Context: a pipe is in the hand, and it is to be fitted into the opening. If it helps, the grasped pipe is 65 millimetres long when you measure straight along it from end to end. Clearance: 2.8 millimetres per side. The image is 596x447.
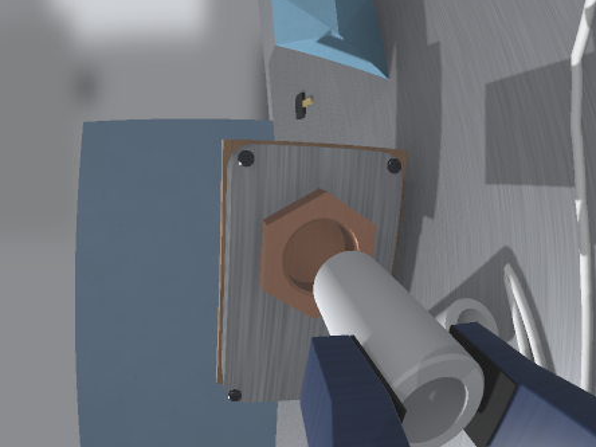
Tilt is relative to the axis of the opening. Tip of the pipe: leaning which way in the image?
Right
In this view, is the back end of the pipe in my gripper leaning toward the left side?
Yes
